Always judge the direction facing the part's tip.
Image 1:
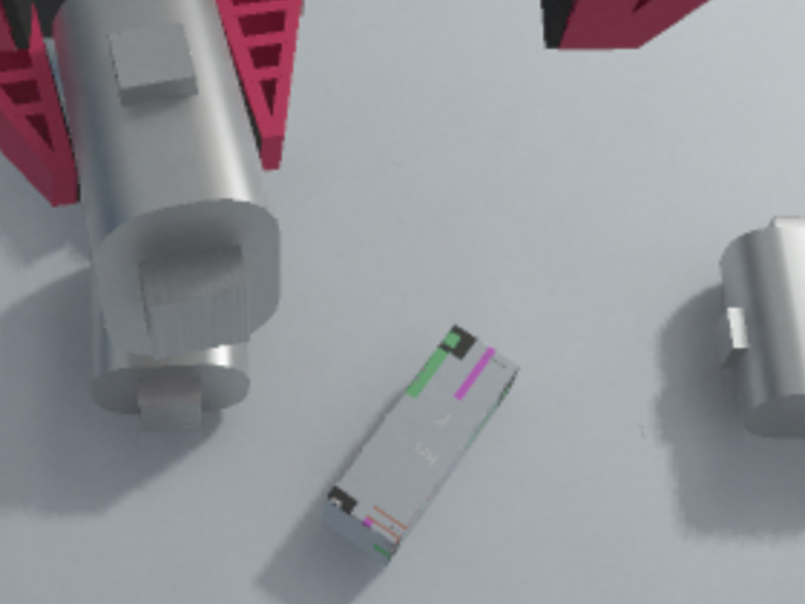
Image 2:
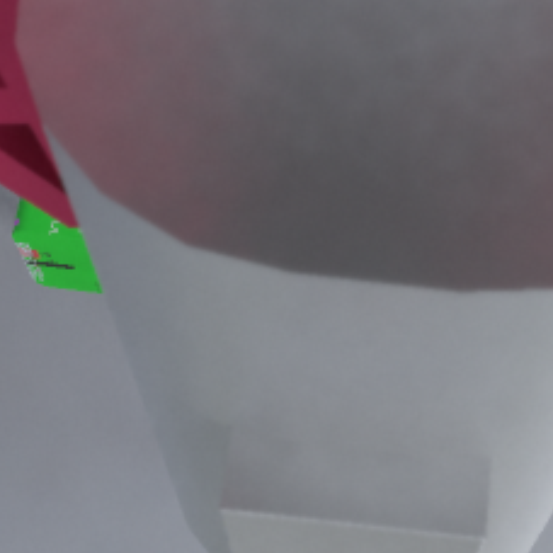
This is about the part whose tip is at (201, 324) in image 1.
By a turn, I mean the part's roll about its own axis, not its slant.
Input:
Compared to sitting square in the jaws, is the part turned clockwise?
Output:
no
